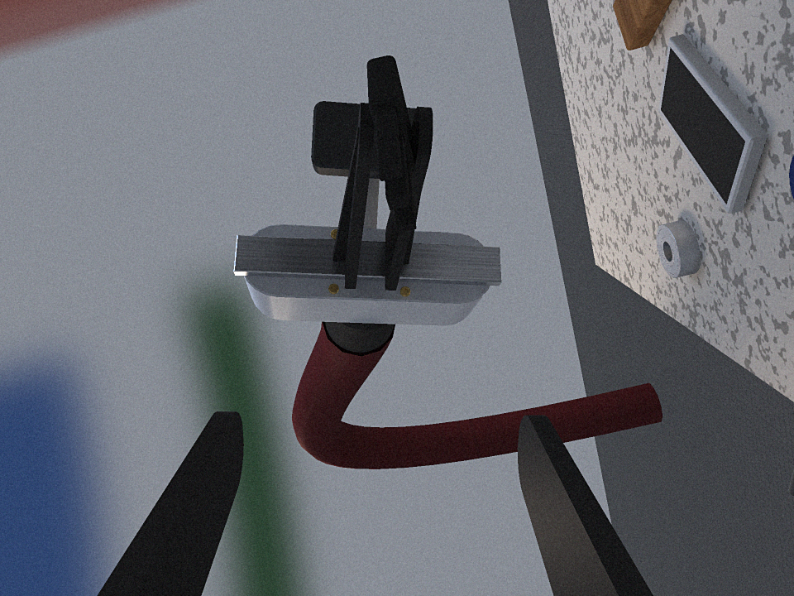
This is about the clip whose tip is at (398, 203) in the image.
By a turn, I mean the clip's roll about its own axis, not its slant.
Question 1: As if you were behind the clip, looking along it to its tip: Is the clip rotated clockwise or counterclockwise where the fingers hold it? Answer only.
clockwise
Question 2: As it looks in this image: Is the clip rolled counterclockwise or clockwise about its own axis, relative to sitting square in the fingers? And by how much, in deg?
17.9 deg counterclockwise
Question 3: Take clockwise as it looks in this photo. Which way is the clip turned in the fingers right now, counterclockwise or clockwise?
counterclockwise
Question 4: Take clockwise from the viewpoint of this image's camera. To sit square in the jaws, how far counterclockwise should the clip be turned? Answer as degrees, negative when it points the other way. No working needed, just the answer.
-17.9
